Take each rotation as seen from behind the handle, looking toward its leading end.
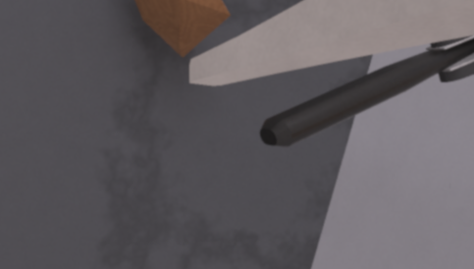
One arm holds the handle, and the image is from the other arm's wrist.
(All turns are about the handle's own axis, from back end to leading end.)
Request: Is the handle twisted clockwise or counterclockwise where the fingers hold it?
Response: Counterclockwise
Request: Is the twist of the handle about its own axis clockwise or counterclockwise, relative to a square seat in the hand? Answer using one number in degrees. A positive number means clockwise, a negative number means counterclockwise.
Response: -6.7
